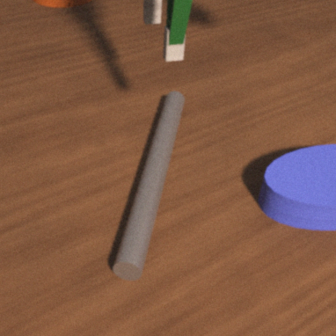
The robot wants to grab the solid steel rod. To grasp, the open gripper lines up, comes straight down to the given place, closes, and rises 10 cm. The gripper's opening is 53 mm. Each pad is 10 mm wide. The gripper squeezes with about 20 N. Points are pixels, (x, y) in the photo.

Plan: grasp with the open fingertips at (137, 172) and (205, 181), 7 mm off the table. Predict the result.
It's held firmly, and lifts cleanly.
